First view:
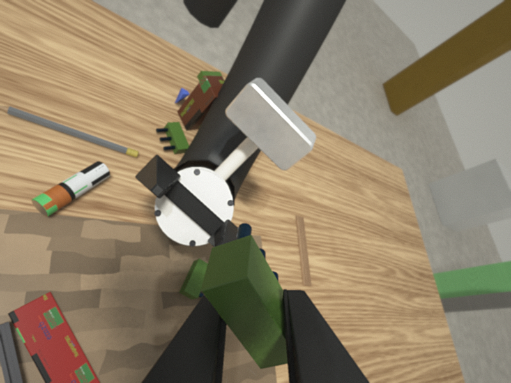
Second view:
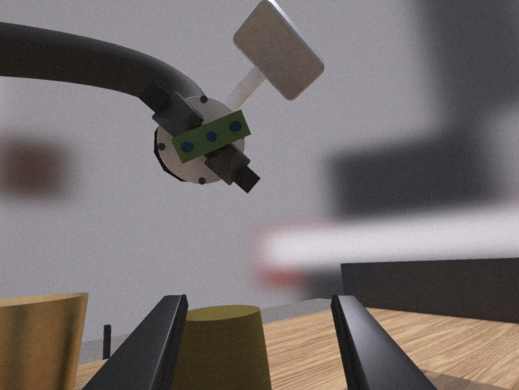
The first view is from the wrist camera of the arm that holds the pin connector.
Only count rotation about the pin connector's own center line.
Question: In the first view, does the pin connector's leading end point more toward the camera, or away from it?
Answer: Away

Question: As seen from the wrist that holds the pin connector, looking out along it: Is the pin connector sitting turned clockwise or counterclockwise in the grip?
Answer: Counterclockwise

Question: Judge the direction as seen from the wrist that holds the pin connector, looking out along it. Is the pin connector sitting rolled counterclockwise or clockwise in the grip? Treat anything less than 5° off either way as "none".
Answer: Counterclockwise

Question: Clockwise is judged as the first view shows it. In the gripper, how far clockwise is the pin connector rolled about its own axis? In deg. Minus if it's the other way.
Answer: -25
